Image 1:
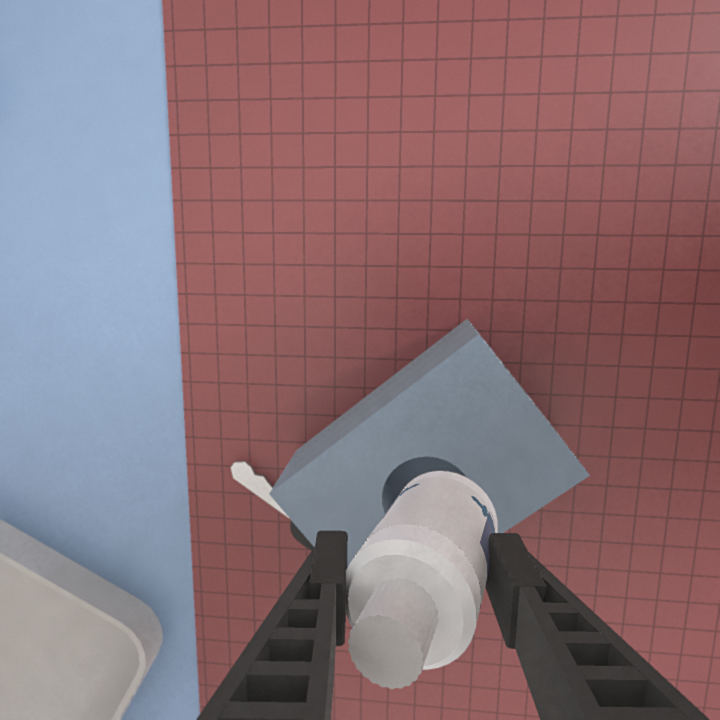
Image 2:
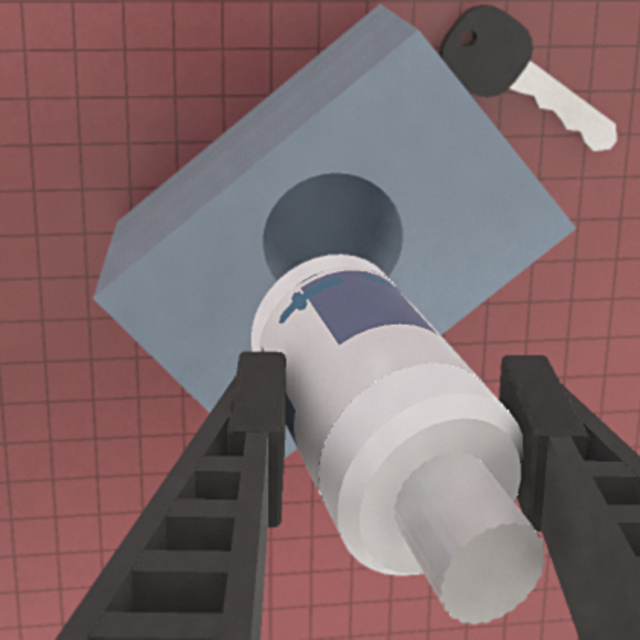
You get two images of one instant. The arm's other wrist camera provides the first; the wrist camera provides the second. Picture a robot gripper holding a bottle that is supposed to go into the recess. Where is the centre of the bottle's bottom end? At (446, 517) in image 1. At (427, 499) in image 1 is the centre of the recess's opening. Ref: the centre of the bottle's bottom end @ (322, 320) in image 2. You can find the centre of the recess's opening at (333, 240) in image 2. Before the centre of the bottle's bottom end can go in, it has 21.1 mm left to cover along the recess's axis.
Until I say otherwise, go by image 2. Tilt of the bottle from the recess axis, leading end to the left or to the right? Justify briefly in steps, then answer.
Leading end at (322, 320)
50 mm back along its center line: (471, 540)
If it were straight, that would be at (375, 541)
The difference has a component of 93.0 px to the right
At about 8.86 px/mm, that's 93.0 / 8.86 = 10.5 mm
Its tail end leans asin(10.5 / 50) = 12° that way, so its leading end points to the left
=> left
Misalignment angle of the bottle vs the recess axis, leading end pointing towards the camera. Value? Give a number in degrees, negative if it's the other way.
+6
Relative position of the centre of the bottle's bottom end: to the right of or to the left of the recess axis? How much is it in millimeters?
left, 5.8 mm
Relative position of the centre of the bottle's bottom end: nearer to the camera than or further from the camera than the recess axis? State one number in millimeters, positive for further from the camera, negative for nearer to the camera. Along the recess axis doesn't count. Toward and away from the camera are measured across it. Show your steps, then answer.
Image 2: leading end at (322, 320), recess at (333, 240)
Image 1: leading end at (446, 517), recess at (427, 499)
Let g be the gap along the axis, d the offset away from image 2's camera, and s the offset to the right in image 2
s ≈ -5.8 mm
In image 2 it looks 12.1 mm out along the axis: 0.41 g + 0.91 d + 0.04 s = 12.1
In image 1 it looks 4.3 mm out along the axis: 0.42 g - 0.89 d + 0.19 s = 4.3
Solving: g = 21.3 mm, d = 4.0 mm
=> +4.0
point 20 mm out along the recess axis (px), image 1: (428, 533)
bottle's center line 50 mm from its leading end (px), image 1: (393, 634)
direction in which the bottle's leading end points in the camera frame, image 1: [0.33, -0.14, 0.93]
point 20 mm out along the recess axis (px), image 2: (348, 287)
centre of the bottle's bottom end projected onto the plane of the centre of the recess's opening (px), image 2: (309, 267)
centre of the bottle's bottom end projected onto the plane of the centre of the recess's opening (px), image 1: (443, 483)
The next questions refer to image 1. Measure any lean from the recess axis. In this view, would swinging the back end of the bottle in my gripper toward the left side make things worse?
Yes
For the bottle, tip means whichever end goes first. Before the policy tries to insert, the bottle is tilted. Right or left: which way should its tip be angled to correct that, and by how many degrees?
Left, 13 degrees
